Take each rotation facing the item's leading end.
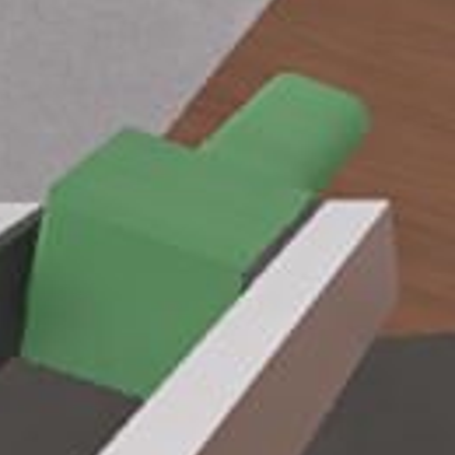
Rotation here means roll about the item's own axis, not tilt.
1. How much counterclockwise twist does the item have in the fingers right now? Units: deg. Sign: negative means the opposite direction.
23
